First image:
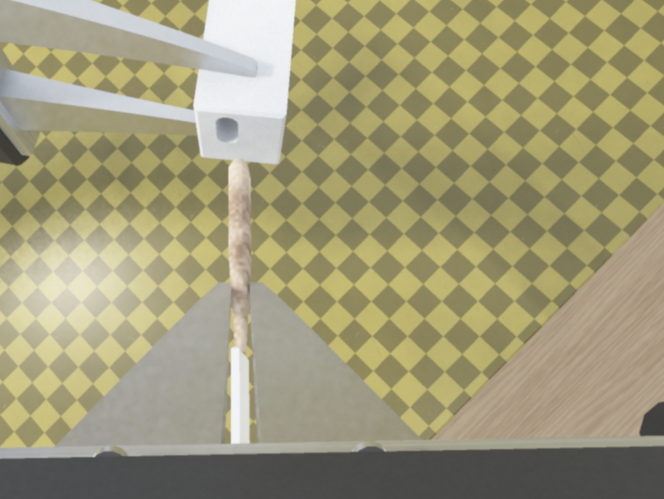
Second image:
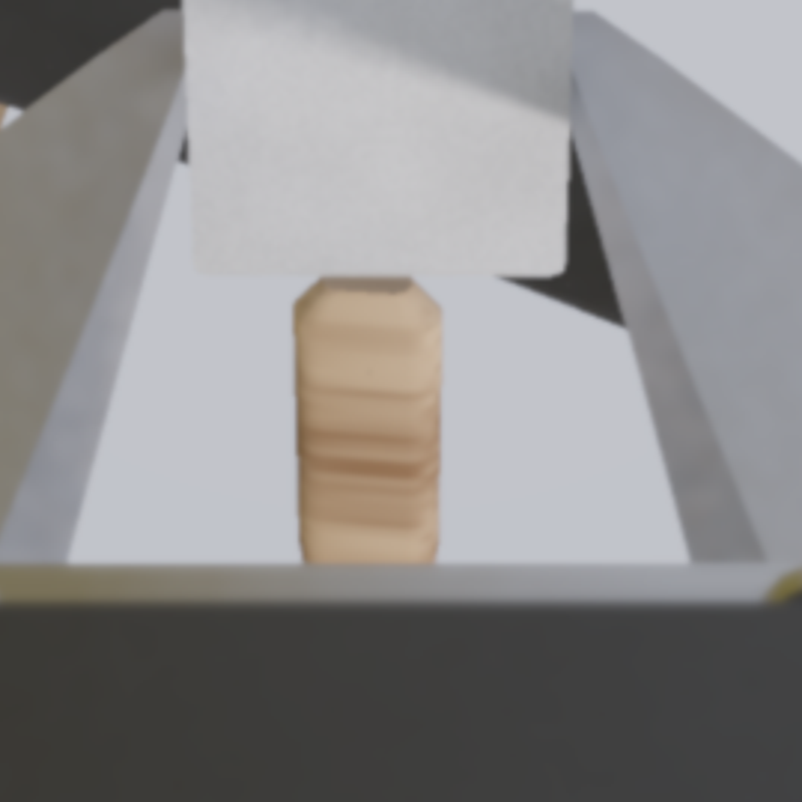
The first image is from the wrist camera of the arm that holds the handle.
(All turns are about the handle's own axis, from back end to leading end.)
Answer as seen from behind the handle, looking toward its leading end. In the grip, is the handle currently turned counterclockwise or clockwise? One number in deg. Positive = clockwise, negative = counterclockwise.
-6
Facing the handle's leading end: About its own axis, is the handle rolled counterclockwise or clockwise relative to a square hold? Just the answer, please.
Clockwise
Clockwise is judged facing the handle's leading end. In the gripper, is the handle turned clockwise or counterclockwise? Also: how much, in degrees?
6 degrees clockwise
